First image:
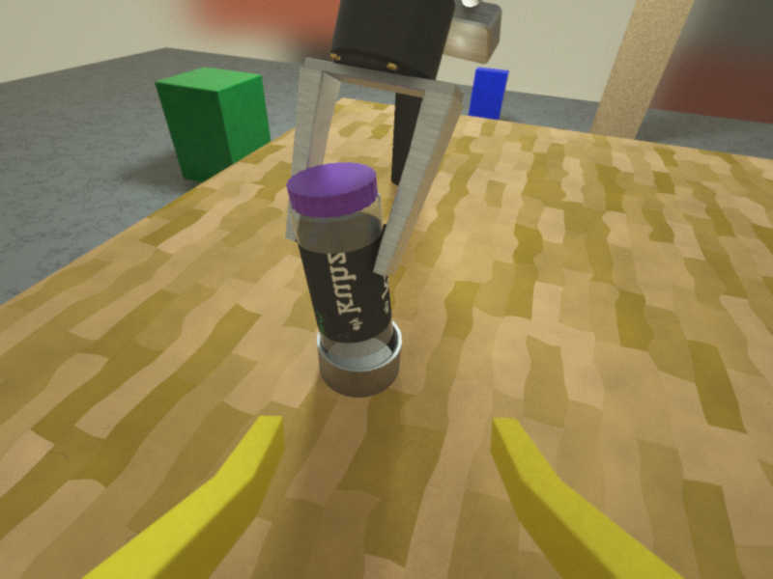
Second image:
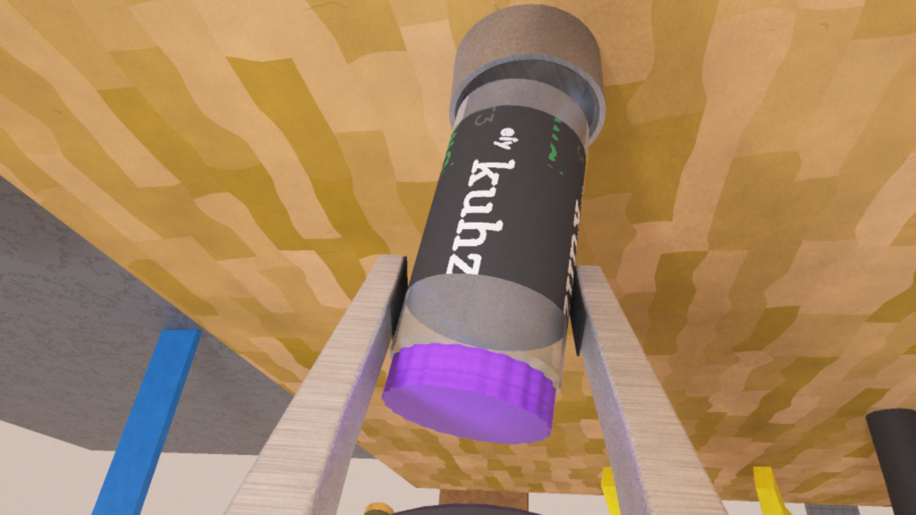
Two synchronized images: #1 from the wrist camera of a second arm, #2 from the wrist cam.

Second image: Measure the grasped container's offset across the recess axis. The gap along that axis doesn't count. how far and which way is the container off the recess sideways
1.7 mm left
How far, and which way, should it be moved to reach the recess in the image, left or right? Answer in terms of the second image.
1.7 mm right
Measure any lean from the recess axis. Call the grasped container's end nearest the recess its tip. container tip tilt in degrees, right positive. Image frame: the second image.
8
